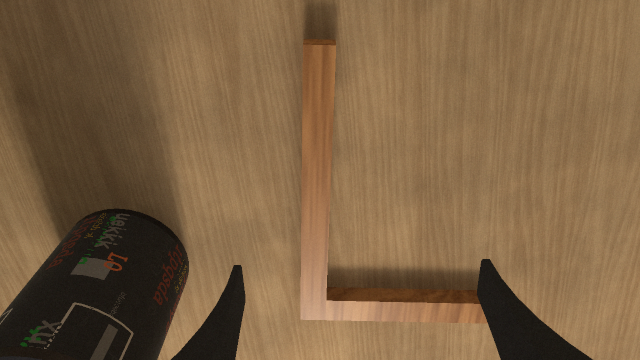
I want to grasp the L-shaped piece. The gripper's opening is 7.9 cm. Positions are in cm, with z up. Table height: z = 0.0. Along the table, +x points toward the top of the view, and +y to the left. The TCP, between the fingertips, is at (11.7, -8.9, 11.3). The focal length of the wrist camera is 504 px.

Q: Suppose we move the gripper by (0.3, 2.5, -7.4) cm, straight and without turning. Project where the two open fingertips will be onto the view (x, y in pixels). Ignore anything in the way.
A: (210, 175) and (380, 170)

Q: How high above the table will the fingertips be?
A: 3.9 cm

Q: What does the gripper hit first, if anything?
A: Nothing

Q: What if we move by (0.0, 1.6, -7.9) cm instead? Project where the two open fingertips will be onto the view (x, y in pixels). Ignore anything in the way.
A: (232, 176) and (398, 171)

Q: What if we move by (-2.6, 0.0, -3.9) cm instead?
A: (260, 271) and (444, 266)

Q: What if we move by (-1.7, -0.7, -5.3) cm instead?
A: (278, 237) and (456, 233)

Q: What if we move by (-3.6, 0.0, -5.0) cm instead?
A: (264, 273) and (437, 269)

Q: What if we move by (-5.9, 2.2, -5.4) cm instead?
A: (221, 308) and (384, 305)

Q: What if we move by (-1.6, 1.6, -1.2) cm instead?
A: (207, 295) and (419, 290)

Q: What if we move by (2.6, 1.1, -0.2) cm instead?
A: (203, 213) and (453, 206)
